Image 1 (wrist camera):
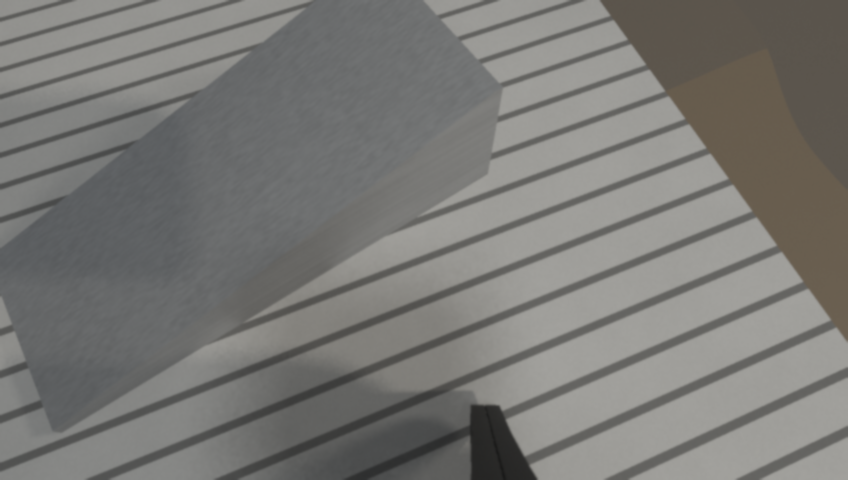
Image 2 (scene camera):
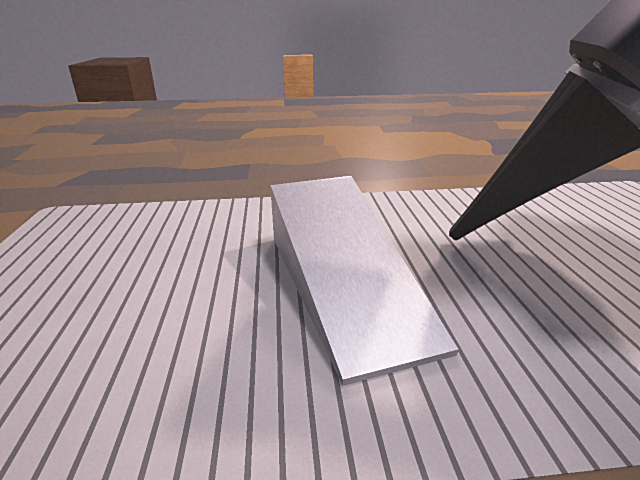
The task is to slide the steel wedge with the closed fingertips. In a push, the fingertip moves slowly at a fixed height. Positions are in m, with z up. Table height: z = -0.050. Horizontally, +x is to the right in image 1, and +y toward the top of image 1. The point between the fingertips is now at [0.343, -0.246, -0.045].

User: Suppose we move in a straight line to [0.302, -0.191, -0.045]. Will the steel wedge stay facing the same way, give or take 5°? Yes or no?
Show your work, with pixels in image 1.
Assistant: The push goes from [484, 414] to [298, 172].
In image 1, it goes mostly up.
The center of mass is at [294, 162]. Projected to the push's height, it's at [300, 175].
The push's line passes through the center of mass.
Pushing up, through the center of mass, slides it with almost no turn.
Answer: Yes
